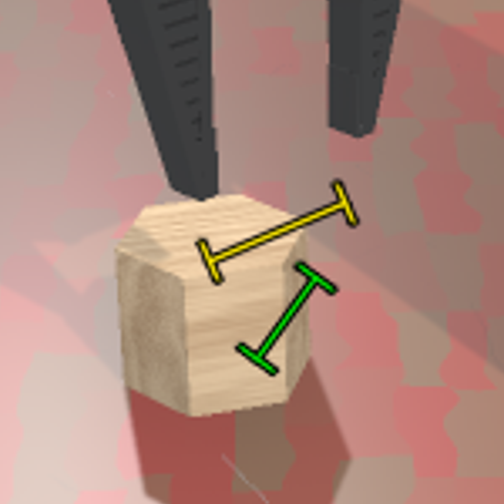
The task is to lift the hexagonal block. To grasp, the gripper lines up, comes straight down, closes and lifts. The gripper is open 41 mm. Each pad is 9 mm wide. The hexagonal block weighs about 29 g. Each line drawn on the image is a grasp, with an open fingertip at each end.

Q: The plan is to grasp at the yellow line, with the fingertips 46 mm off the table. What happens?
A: The fingers miss it, and close on air.
